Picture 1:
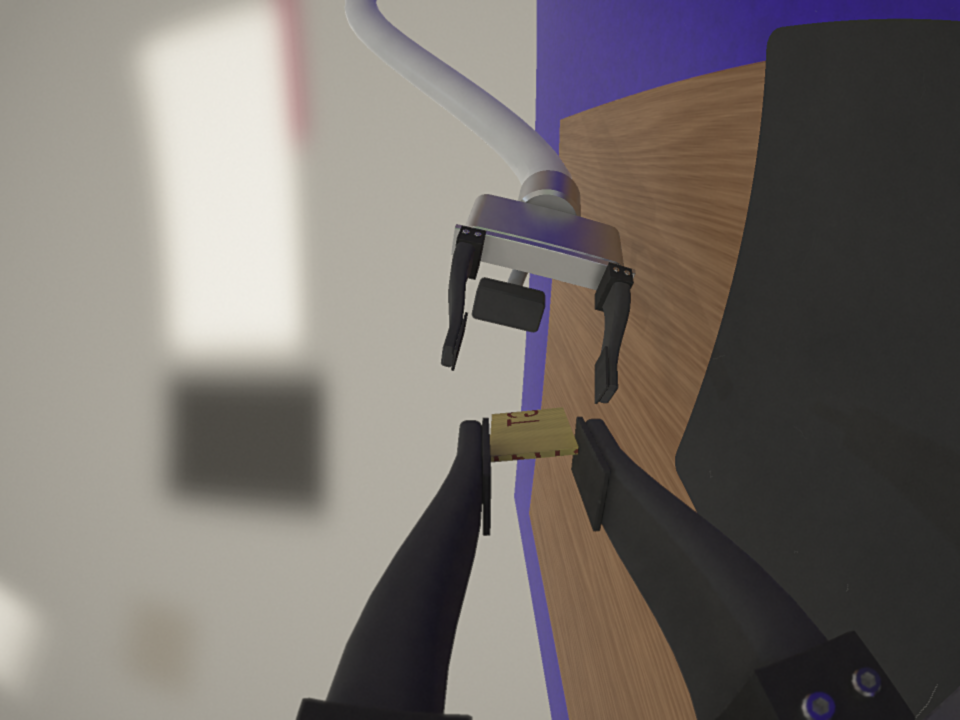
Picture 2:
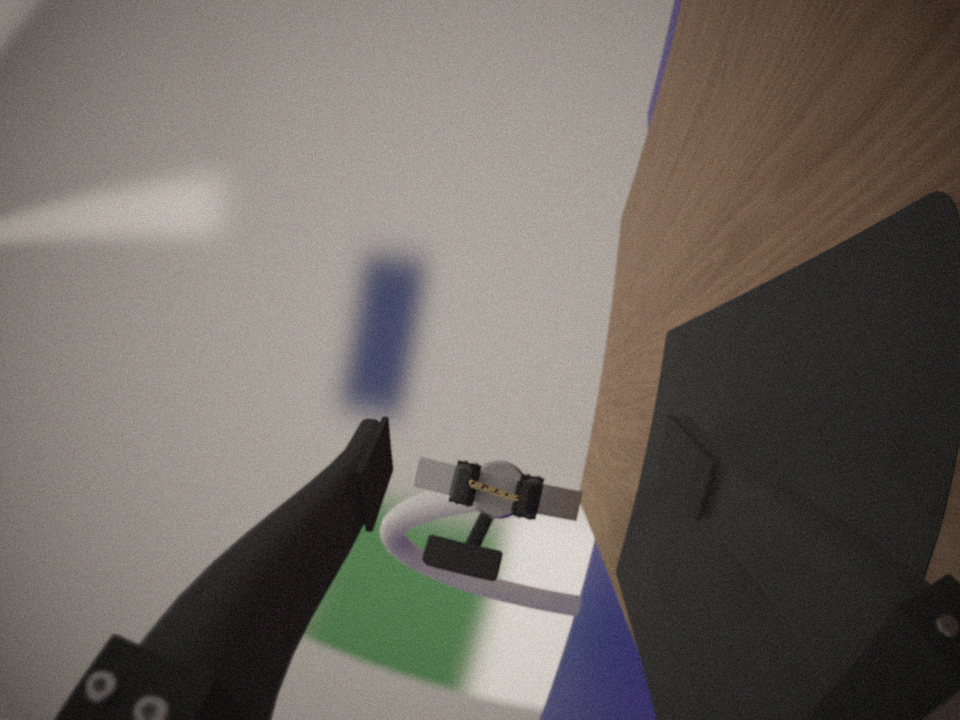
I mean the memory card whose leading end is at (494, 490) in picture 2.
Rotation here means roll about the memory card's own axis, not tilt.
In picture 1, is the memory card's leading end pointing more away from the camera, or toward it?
Away
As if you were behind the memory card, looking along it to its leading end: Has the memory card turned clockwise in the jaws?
No
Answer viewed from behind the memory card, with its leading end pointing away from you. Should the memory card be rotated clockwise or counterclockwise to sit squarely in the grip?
Clockwise
